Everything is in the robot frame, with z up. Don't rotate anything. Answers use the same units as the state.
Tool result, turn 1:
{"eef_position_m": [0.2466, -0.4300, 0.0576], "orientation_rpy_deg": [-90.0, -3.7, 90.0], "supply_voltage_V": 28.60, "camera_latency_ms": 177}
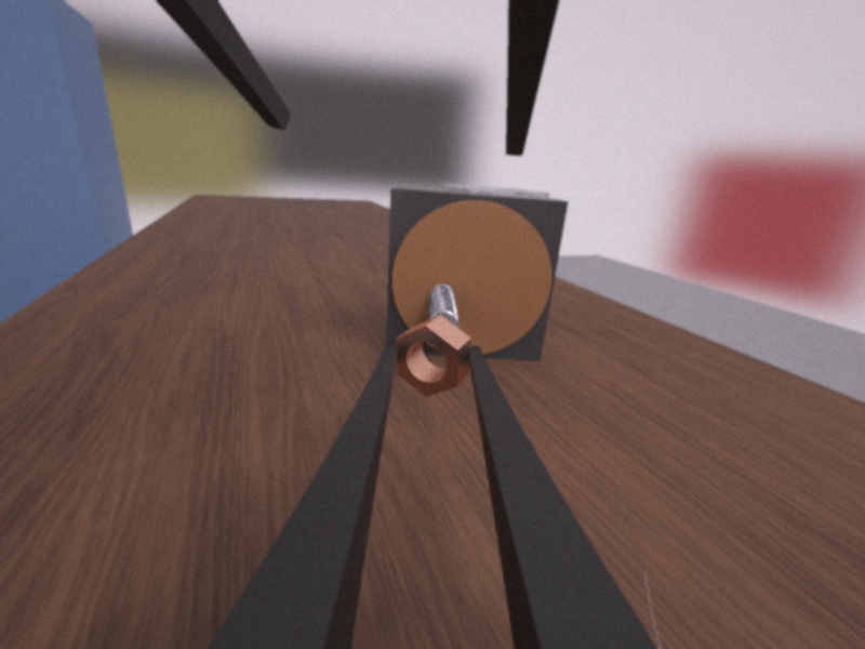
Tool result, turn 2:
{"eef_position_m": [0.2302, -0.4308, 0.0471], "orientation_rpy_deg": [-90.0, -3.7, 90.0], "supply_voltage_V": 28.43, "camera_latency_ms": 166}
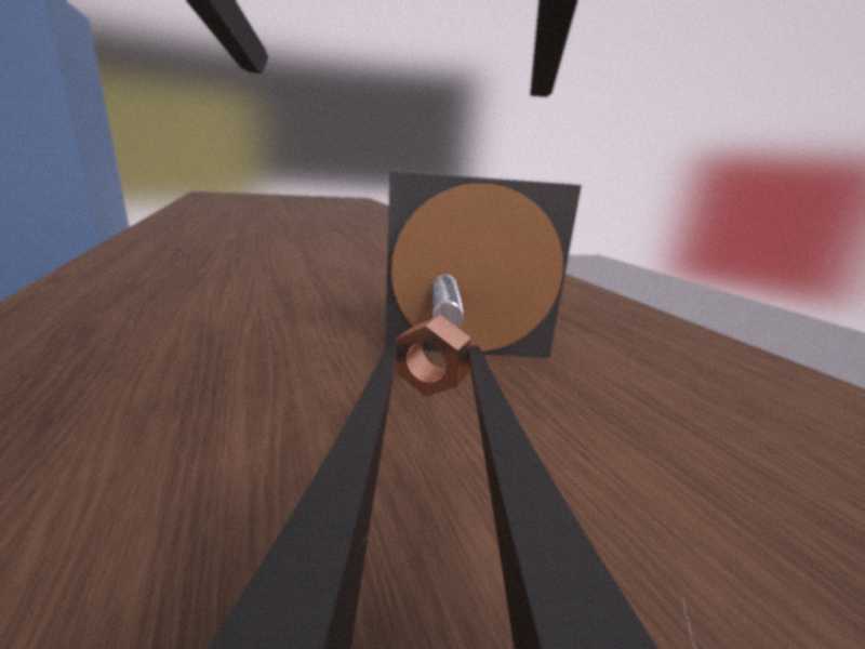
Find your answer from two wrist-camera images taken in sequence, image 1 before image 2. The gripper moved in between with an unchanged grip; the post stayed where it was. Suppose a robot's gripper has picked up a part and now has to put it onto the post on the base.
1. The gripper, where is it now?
[0.2302, -0.4308, 0.0471]
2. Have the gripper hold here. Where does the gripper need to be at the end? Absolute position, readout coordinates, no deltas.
[0.2302, -0.4308, 0.0471]
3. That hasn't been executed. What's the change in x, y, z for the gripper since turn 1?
[-0.0164, -0.0008, -0.0105]
